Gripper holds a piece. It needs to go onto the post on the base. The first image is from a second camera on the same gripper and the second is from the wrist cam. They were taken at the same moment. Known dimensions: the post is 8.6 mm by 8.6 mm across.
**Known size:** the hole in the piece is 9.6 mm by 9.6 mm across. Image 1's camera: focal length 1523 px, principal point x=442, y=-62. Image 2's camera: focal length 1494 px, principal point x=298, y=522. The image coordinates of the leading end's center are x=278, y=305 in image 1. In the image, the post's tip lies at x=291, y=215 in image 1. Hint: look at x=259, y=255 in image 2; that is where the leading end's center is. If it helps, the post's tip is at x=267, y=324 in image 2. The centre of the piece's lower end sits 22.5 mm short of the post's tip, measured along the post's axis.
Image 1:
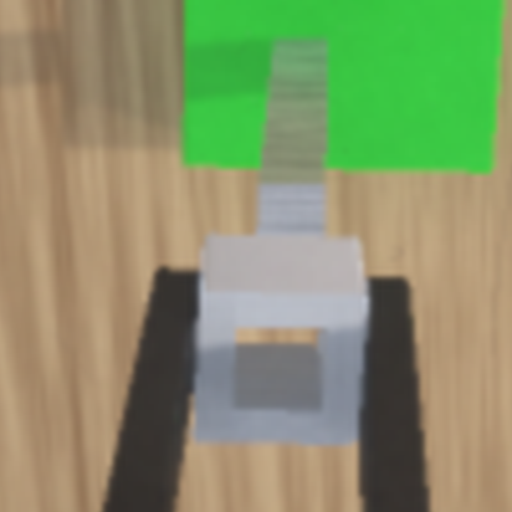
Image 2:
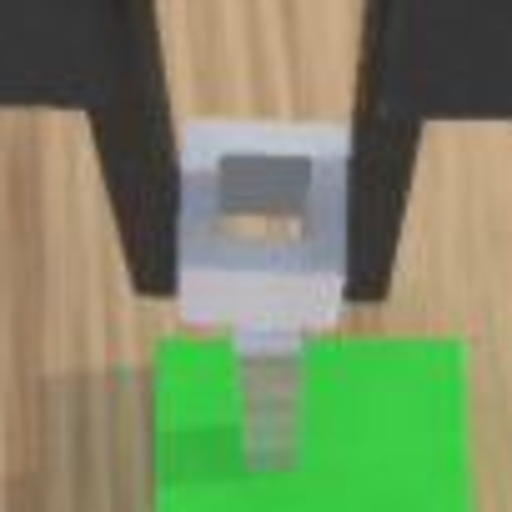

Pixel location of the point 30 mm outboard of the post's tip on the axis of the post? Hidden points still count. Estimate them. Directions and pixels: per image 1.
x=284, y=338
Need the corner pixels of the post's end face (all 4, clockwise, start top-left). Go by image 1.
x=258, y=184, x=326, y=185, x=323, y=246, x=256, y=245
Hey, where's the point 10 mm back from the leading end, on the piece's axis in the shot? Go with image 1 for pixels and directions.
x=279, y=349
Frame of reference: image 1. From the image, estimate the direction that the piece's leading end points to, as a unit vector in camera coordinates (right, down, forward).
[-0.12, -0.24, 0.96]
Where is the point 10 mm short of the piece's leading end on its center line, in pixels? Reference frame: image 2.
x=262, y=214
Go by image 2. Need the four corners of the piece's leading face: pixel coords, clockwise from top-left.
x=185, y=182, x=336, y=189, x=334, y=329, x=179, y=323
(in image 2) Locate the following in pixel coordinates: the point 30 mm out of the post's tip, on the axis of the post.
x=266, y=225
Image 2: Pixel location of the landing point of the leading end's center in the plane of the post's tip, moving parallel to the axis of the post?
x=261, y=326
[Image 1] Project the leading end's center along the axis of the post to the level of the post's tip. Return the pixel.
x=284, y=217
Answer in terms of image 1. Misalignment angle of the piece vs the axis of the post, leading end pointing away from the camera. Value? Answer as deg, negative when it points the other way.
2
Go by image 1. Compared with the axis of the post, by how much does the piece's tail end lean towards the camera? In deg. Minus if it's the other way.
2
